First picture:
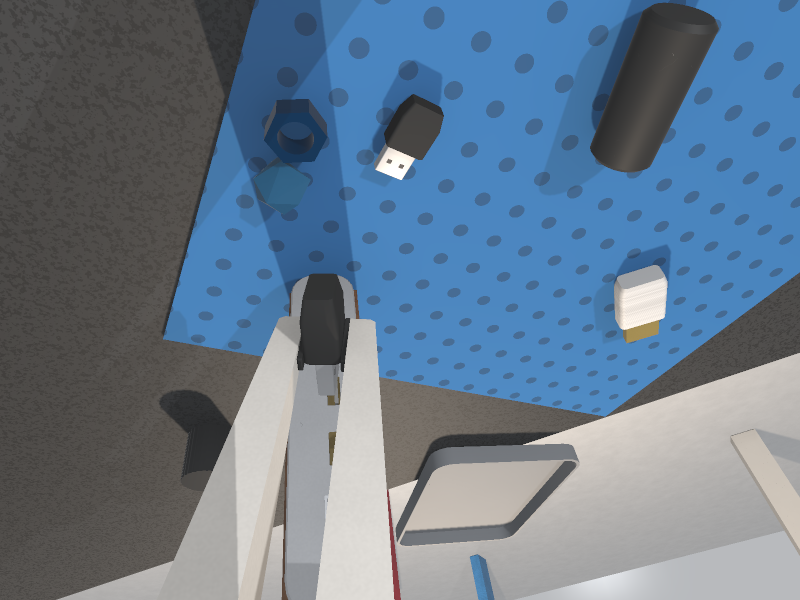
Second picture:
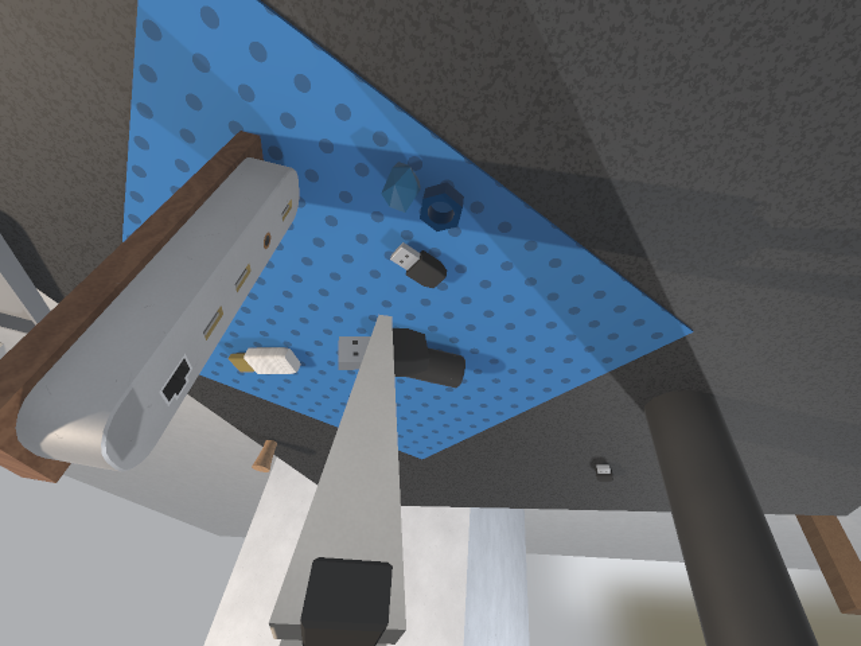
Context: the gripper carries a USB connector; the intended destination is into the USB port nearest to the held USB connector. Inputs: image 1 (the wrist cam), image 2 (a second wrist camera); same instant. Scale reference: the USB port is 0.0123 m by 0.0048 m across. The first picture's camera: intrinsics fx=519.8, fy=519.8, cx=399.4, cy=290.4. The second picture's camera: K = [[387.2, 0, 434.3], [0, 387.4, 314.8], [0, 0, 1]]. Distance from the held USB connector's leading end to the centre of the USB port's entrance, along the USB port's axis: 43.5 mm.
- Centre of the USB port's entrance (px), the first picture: (336, 448)
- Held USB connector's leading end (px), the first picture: (329, 380)
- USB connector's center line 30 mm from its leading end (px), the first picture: (320, 289)
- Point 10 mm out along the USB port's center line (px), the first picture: (335, 433)
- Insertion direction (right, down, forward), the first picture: [-0.06, 0.69, 0.72]
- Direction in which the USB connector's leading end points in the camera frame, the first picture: [0.00, 0.85, 0.53]
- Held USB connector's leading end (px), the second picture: (338, 352)
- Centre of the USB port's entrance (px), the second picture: (213, 322)
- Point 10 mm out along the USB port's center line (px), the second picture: (243, 329)
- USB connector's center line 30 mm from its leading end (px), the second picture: (423, 351)
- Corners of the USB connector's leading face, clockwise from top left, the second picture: (338, 335), (338, 344), (338, 370), (338, 361)
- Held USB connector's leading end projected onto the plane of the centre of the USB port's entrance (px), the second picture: (210, 325)
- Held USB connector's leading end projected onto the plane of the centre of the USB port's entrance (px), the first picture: (333, 453)
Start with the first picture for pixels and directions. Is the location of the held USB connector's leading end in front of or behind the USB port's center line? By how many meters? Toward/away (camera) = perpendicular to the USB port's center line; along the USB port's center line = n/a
In front, 0.002 m
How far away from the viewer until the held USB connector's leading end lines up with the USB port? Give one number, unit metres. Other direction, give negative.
+0.002
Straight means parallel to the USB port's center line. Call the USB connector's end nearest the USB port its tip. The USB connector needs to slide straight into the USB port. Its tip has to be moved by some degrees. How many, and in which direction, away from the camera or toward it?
15 degrees, away from the camera.
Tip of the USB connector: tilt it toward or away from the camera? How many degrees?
Away, 15°
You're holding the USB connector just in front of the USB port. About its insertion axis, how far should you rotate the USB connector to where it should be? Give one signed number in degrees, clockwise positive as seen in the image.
-8°
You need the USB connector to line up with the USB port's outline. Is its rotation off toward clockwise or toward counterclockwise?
It's off toward clockwise.
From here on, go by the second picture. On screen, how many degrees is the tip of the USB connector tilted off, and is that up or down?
13°, down
